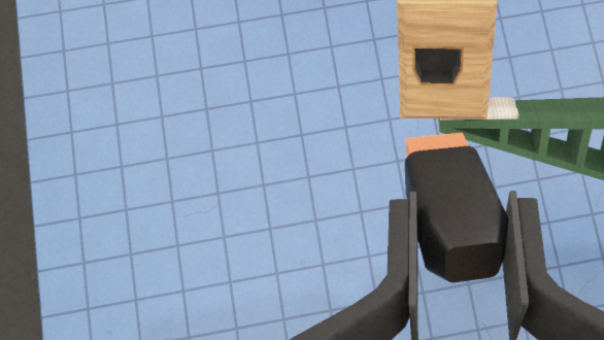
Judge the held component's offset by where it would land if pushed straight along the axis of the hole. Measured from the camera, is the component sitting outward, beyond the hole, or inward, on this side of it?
Inward
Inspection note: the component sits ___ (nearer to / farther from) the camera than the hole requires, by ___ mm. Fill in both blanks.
Nearer to, 1.6 mm
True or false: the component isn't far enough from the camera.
True
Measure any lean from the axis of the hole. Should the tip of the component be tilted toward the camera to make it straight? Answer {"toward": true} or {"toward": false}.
{"toward": true}
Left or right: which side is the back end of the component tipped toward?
Right
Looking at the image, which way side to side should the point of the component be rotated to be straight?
Right
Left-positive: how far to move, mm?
-1.9 mm
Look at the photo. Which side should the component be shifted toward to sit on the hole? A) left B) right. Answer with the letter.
B
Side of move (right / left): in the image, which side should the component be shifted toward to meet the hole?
Right
